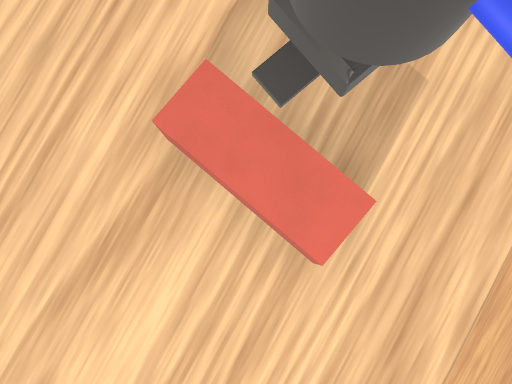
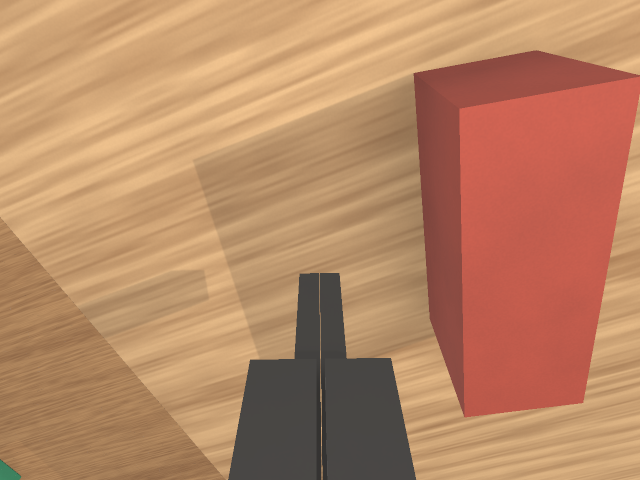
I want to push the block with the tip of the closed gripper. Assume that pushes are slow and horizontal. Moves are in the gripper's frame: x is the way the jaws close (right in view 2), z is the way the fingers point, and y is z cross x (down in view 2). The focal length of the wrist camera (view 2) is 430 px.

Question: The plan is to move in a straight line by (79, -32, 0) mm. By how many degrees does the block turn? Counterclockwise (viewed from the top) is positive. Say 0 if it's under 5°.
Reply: -26

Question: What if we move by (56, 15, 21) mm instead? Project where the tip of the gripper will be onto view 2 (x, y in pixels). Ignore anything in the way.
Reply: (448, 289)

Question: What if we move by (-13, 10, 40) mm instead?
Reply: (292, 257)

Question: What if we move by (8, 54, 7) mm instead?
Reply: (339, 379)
